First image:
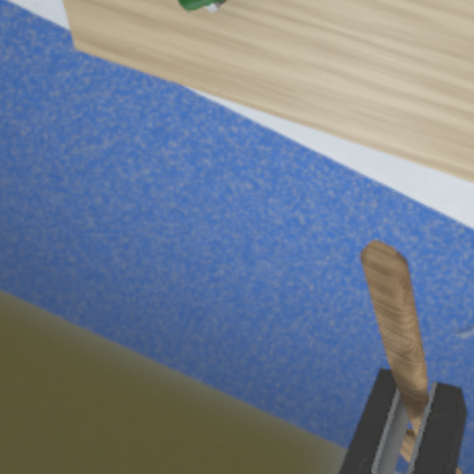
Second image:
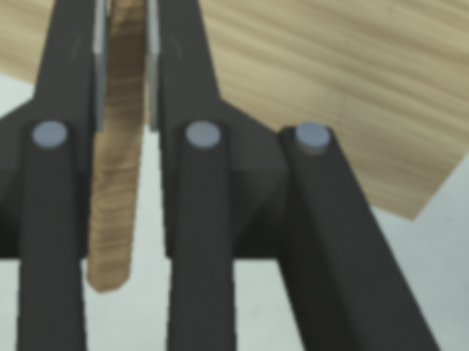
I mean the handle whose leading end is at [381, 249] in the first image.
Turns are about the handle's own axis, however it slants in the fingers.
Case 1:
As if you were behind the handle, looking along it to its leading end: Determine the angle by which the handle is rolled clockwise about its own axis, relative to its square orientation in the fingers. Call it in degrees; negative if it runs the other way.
-14
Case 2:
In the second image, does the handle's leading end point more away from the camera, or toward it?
Away
